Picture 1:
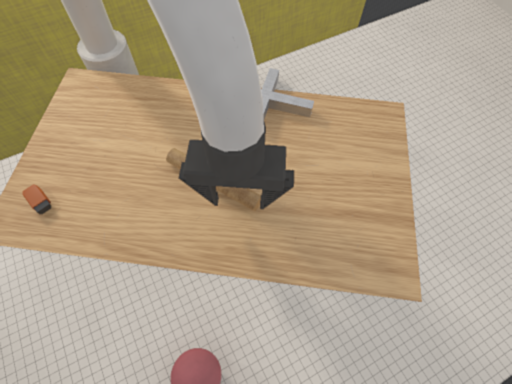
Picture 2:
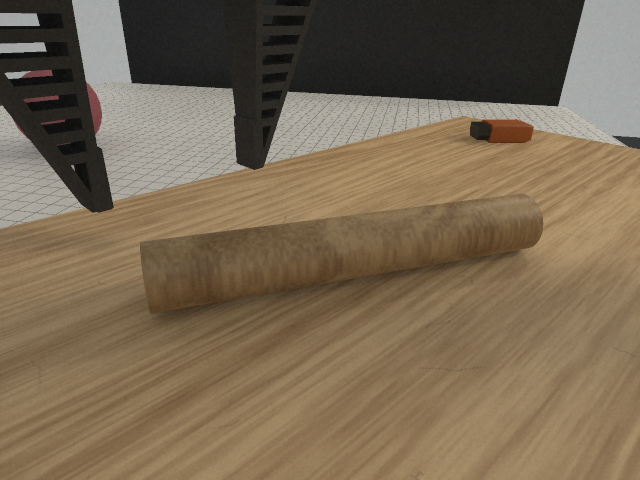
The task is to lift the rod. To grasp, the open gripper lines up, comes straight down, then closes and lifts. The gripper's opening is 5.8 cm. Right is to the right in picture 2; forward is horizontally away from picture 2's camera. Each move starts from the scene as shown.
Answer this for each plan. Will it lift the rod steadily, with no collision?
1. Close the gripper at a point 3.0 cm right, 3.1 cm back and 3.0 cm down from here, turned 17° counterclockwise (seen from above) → No.
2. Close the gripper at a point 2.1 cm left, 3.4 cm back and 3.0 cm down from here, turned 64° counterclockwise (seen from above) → No.
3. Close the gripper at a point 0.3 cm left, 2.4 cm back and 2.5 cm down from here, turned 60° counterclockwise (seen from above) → Yes.
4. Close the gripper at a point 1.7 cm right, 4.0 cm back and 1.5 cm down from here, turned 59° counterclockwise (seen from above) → No.
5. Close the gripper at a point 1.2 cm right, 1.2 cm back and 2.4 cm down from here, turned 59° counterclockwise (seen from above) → Yes.
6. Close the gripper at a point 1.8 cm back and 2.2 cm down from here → No.
